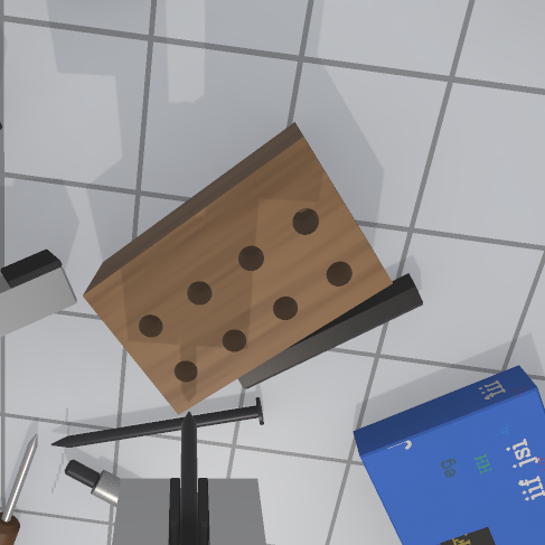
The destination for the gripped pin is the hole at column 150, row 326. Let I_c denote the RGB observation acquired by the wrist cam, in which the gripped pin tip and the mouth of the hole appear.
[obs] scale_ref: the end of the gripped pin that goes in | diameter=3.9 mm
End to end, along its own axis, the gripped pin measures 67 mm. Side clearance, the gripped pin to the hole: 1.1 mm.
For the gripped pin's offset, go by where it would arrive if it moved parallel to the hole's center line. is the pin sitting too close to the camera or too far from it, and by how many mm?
too far from the camera, 20.1 mm
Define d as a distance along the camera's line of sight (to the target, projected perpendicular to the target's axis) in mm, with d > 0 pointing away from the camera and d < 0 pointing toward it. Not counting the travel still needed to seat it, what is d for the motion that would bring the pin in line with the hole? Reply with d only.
-20.1
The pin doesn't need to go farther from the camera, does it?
No, it doesn't.
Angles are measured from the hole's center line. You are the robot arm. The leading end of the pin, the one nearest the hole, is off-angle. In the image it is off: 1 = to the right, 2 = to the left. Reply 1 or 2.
2
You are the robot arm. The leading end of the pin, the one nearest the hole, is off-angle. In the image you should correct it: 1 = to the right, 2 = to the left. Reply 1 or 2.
1
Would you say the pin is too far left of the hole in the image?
No
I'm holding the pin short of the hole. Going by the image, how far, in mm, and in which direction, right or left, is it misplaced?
14.2 mm, right
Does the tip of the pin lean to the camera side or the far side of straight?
It leans to the camera side, by 3°.
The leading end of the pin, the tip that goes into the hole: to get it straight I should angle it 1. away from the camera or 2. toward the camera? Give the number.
1
